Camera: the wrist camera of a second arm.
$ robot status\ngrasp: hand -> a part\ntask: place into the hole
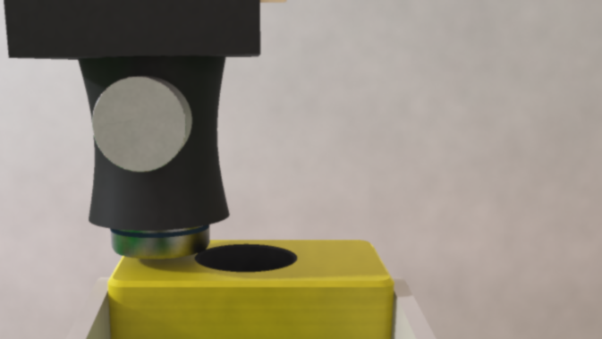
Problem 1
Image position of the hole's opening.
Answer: (246, 257)
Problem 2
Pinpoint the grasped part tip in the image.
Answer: (161, 247)
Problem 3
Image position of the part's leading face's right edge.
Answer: (207, 246)
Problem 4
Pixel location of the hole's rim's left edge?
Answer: (196, 258)
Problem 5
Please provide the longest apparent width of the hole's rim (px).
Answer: 98 px
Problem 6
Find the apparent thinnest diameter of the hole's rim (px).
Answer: 27 px
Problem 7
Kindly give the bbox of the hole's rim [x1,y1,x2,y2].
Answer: [197, 244, 295, 271]
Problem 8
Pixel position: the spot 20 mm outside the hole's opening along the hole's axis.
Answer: (245, 160)
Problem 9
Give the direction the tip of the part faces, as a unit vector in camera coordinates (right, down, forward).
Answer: [0.02, 0.97, 0.24]
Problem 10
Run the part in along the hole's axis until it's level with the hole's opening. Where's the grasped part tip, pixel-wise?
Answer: (161, 258)
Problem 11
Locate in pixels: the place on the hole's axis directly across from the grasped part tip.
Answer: (246, 246)
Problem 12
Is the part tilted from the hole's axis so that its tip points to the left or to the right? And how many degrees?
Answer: right, 0.8°
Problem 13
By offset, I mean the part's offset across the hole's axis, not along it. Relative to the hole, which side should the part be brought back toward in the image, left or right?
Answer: Right
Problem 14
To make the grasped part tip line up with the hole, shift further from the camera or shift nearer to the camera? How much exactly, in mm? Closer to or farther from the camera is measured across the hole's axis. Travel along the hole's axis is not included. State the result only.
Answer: further, 0.1 mm
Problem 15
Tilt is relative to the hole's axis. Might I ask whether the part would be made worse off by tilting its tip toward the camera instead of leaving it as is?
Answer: Yes
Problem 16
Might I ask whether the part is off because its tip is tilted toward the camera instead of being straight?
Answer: Yes
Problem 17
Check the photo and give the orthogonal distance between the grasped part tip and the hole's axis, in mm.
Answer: 17.3 mm
